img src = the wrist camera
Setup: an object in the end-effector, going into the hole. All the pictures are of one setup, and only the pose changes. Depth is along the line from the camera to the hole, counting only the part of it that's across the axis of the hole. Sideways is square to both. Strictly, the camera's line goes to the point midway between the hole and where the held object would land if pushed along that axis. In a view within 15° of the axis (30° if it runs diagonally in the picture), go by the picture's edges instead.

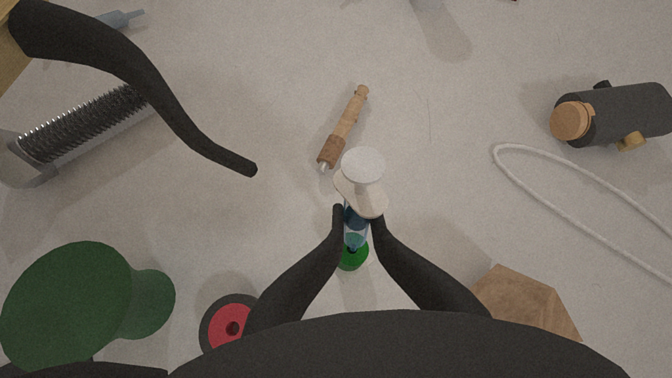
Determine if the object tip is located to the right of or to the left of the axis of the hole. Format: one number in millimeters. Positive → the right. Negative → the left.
0.5
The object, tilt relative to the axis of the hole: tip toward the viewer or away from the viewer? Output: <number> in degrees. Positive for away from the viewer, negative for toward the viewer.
-2
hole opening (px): (352, 248)
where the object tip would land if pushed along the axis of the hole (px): (352, 249)
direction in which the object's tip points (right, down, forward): [0.00, 0.50, 0.86]

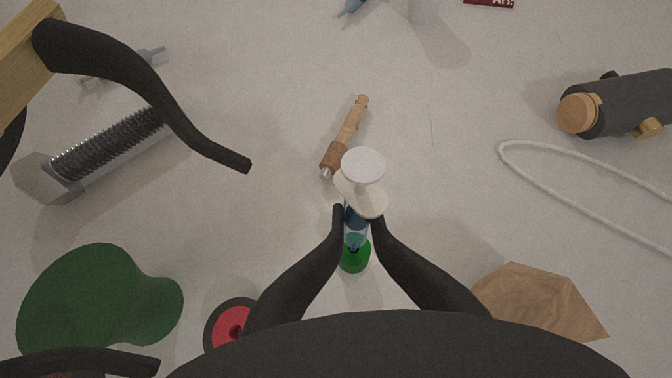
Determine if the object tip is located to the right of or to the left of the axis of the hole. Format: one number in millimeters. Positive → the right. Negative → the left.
-0.3
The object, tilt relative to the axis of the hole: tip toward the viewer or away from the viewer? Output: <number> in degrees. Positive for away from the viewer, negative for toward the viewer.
0
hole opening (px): (353, 248)
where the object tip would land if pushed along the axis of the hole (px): (353, 248)
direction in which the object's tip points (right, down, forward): [0.00, 0.50, 0.86]

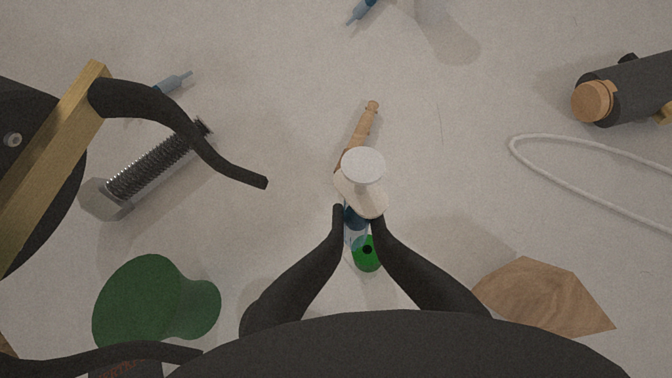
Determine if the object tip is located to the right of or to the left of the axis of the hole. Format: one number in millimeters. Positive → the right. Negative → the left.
-7.4
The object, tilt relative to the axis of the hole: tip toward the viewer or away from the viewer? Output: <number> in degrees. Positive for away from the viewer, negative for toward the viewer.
0
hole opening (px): (367, 249)
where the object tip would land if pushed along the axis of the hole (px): (355, 255)
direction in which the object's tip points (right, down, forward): [0.00, 0.50, 0.86]

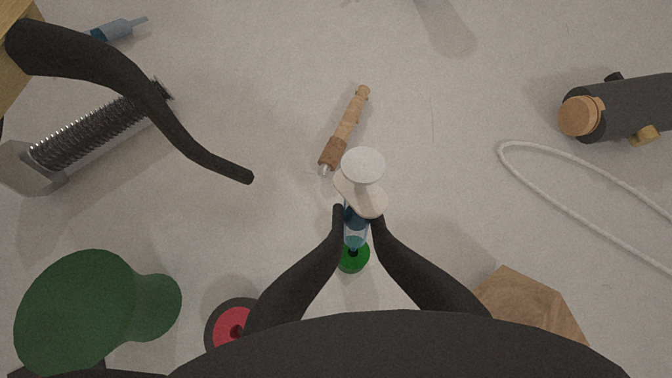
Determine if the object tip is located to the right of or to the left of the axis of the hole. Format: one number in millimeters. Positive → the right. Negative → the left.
-0.1
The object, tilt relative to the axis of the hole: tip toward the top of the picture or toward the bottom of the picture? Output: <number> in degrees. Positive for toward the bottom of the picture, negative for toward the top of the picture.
6
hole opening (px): (353, 252)
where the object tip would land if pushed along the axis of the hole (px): (352, 249)
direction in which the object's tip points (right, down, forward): [0.00, 0.50, 0.86]

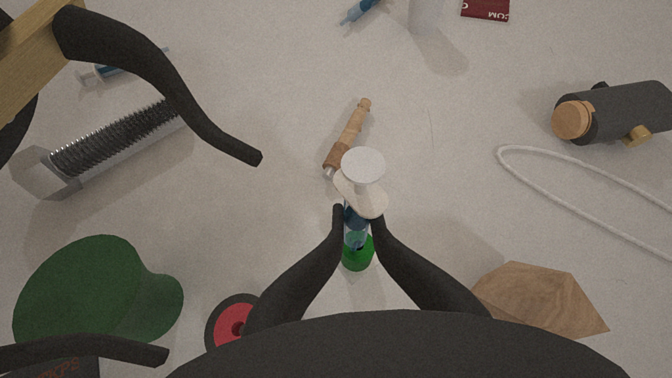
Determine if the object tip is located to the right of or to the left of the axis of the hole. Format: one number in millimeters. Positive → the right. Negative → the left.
-2.2
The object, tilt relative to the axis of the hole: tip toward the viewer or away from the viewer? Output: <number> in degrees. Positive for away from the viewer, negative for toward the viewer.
3
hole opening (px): (358, 245)
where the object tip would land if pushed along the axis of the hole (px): (353, 248)
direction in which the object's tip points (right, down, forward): [0.00, 0.50, 0.86]

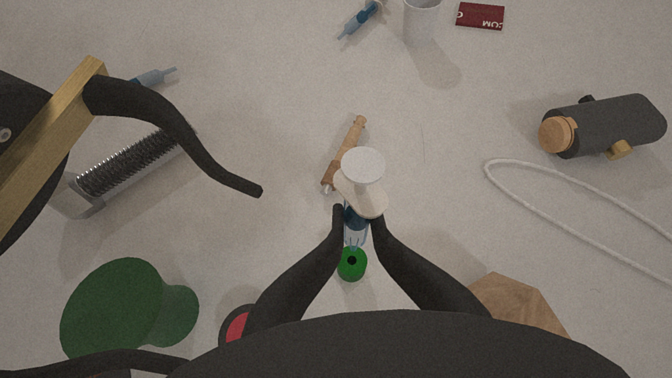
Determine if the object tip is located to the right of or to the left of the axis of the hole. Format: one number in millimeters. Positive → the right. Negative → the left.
0.0
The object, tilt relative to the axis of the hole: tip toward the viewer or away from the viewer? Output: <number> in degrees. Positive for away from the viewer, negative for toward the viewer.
0
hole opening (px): (351, 260)
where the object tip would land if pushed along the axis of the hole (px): (351, 260)
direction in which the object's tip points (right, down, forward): [0.00, 0.50, 0.86]
